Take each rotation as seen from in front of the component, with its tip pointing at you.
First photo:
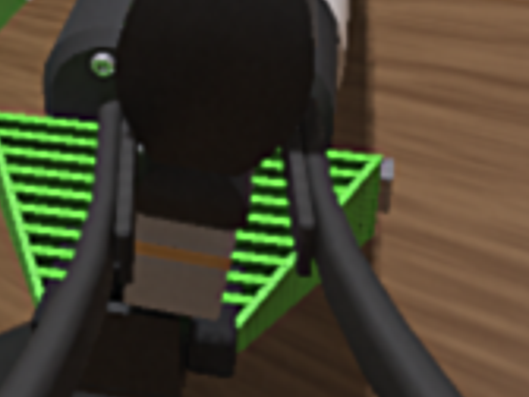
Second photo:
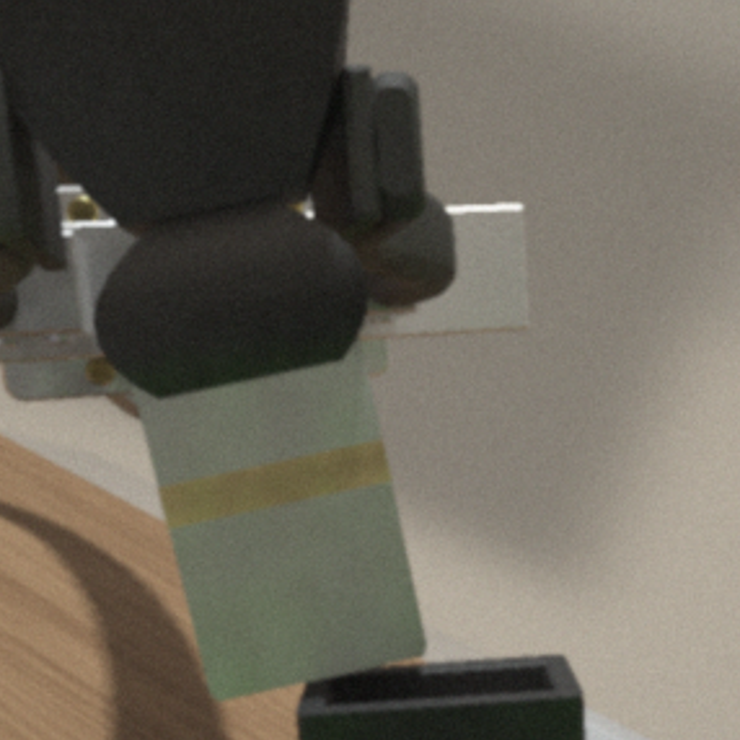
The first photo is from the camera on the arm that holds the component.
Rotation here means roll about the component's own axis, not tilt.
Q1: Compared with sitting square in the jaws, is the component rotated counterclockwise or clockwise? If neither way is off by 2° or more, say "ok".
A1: Counterclockwise
